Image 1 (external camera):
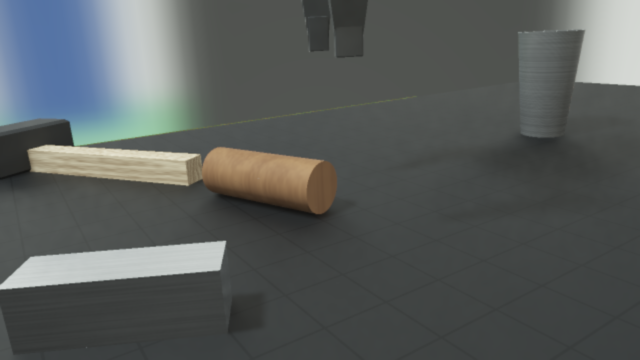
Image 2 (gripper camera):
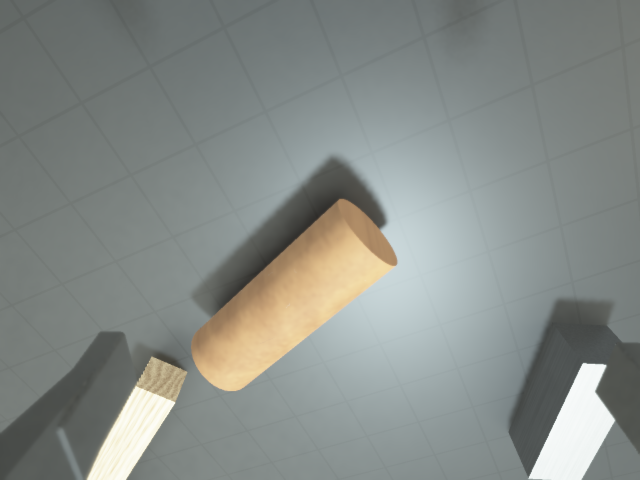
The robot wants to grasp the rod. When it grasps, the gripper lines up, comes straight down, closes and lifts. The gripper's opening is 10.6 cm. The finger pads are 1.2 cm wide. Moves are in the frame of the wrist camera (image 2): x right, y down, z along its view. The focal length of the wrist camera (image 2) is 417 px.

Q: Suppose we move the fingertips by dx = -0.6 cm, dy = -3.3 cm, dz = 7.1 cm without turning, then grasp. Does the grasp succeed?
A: No
